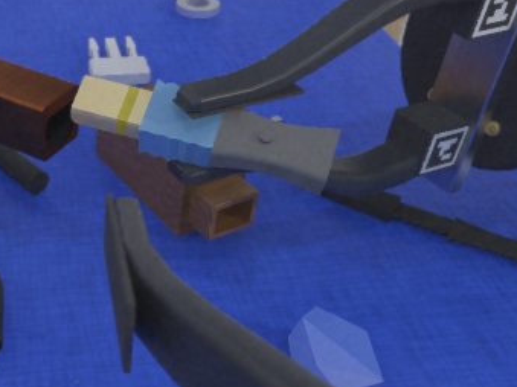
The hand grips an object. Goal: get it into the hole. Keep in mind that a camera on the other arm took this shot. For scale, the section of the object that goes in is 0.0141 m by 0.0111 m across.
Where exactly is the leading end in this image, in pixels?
[79, 98]
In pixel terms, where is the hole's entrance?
[61, 123]
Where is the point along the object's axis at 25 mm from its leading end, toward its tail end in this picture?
[160, 119]
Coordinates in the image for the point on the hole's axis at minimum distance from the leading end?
[74, 127]
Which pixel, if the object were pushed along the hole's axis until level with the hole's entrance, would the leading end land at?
[66, 94]
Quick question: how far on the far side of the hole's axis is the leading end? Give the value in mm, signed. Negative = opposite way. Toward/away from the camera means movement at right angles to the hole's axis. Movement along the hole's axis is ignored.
-3.1
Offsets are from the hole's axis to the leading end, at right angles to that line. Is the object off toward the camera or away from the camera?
toward the camera
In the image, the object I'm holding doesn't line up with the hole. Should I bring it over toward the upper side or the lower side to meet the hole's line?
lower
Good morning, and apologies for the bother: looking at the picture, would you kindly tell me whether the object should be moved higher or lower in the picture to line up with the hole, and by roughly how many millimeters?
Lower, by 8.6 mm
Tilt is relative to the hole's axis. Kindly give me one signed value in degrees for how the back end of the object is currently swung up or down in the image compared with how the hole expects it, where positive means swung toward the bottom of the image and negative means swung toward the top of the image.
-5°
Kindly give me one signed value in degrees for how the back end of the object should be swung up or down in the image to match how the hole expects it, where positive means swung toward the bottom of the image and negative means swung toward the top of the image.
+5°
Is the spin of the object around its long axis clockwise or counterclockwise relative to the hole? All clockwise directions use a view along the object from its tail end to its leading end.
Counterclockwise
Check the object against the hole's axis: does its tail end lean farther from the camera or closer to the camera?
Farther
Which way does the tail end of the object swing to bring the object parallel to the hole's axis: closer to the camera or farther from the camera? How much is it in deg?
14° closer
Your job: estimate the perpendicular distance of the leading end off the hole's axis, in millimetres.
9.1
